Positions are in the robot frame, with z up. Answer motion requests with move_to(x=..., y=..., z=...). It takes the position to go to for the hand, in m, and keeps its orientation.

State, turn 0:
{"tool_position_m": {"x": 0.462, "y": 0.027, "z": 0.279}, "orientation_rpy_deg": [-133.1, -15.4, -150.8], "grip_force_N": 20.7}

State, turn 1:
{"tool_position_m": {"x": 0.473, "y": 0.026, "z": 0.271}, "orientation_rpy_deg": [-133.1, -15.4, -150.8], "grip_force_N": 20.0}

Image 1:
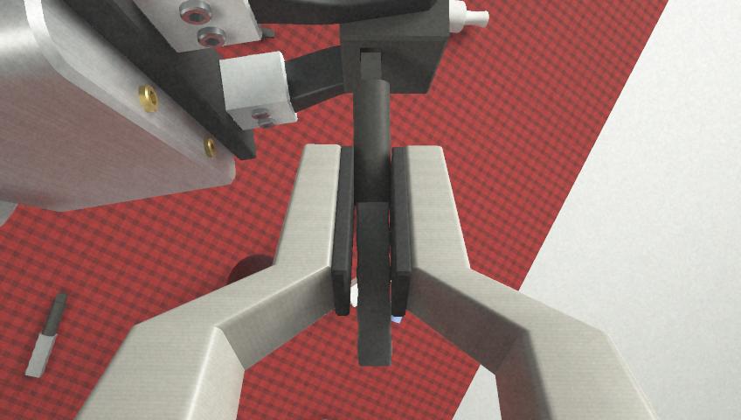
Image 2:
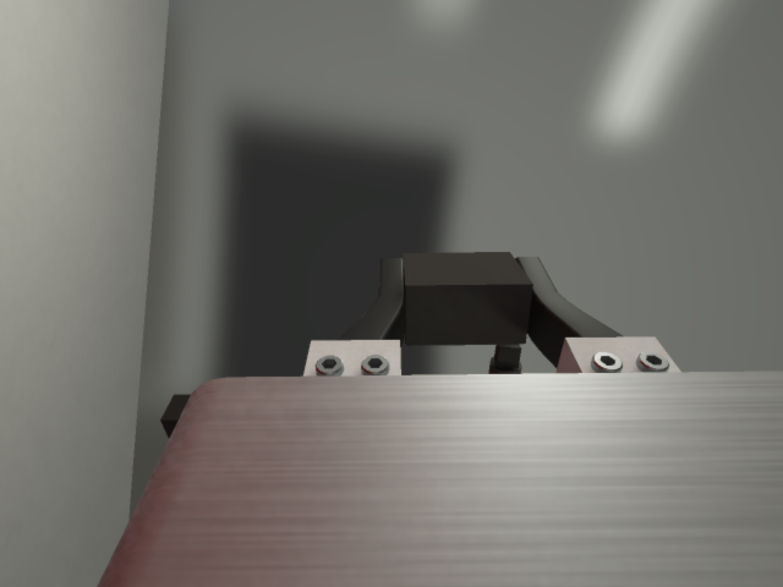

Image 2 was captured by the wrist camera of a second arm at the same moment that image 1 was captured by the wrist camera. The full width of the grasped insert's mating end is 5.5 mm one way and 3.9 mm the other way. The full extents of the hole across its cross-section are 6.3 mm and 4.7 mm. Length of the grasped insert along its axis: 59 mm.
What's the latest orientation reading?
[-133.1, -15.4, -150.8]
